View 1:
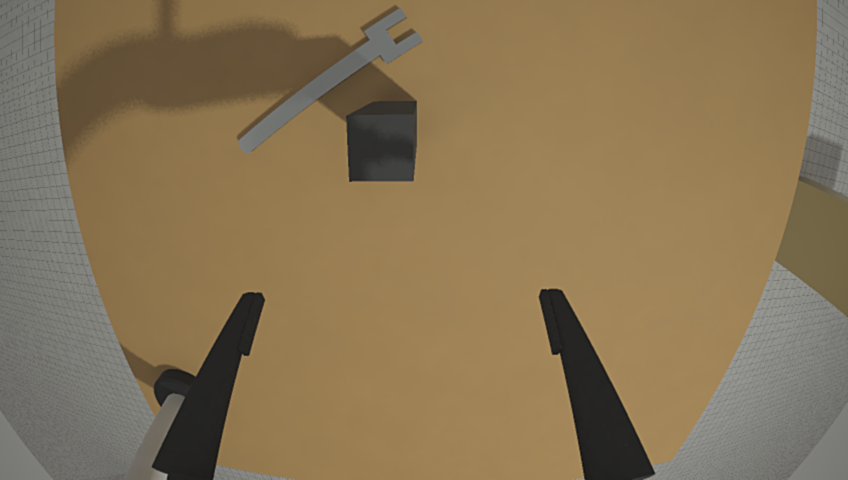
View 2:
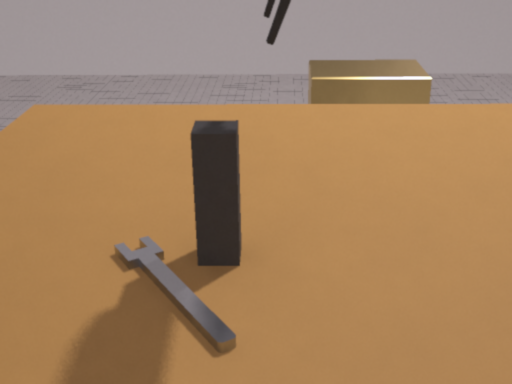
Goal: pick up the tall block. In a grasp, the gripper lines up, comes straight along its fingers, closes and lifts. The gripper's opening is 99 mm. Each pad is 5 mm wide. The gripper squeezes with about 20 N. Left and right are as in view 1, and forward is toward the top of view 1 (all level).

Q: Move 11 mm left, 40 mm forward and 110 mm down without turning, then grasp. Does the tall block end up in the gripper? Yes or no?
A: Yes

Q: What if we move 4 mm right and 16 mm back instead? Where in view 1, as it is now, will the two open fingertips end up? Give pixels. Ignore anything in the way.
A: (281, 330) and (542, 327)

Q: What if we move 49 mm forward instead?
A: (241, 163) and (556, 154)

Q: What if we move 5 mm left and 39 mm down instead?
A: (284, 249) and (505, 246)

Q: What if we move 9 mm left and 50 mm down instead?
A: (283, 239) and (492, 236)
